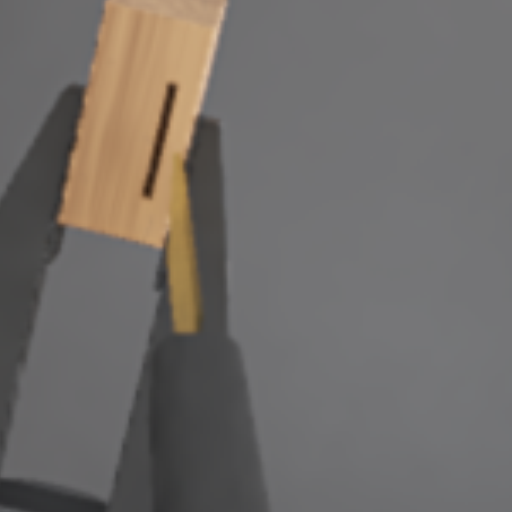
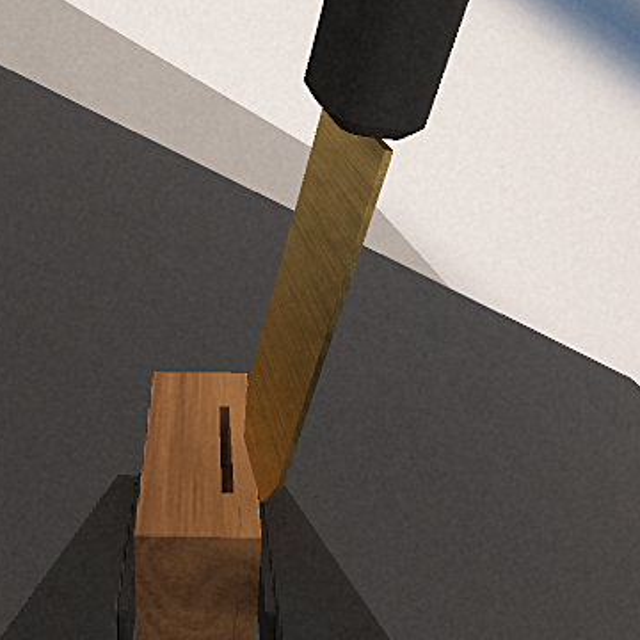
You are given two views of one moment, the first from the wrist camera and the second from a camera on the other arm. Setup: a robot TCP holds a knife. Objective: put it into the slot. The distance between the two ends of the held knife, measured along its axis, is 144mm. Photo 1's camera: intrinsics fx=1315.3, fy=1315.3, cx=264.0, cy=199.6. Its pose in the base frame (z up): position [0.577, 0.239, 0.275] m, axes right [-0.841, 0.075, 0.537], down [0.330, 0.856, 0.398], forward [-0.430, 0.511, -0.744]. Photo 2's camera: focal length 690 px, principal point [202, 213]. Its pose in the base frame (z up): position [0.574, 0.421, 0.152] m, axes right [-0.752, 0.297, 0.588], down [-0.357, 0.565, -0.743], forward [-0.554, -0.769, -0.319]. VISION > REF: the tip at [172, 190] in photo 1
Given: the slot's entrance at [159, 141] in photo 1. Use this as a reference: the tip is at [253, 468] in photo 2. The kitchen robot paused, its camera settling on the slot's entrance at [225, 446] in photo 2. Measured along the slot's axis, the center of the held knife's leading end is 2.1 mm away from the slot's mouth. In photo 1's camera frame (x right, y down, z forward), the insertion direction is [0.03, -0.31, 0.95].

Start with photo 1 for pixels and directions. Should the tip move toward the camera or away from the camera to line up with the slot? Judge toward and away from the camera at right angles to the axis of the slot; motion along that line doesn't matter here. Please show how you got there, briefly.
Photo 1: tip at [172, 190], slot at [159, 141]
Photo 2: tip at [253, 468], slot at [225, 446]
Let g be the gap along the axis, d the offset away from photo 1's camera, and s the offset to the right in photo 1
s ≈ 5.1 mm
In photo 1 it looks 7.4 mm out along the axis: 0.29 g + 0.96 d - 0.04 s = 7.4
In photo 2 it looks -3.4 mm out along the axis: 0.75 g - 0.66 d - 0.03 s = -3.4
Solving: g = 2.1 mm, d = 7.3 mm
So: Toward

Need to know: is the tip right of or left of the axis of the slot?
Right

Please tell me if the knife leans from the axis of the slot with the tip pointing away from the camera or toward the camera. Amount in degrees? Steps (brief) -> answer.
Tip at [172, 190]
50 mm back along its center line: [188, 331]
If it were straight, that would be at [140, 293]
The difference has a component of 22.5 px away from the camera
At about 6.29 px/mm, that's 22.5 / 6.29 = 3.6 mm
Its back end leans asin(3.6 / 50) = 4° that way, so its tip points toward the camera
So: 4° toward

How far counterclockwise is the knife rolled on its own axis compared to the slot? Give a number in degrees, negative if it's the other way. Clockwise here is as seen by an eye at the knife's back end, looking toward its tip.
9

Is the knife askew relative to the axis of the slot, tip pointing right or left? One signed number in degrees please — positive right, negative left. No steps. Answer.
-10

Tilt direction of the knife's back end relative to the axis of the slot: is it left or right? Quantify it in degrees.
10° right
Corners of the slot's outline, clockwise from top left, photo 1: [167, 81], [179, 84], [151, 199], [140, 197]
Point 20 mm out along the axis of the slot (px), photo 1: [147, 173]
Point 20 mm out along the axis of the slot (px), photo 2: [228, 352]
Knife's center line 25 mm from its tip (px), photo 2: [287, 353]
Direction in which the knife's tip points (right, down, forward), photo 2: [-0.17, 0.87, 0.46]
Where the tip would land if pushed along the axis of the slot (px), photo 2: [252, 477]
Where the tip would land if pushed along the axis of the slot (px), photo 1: [173, 186]
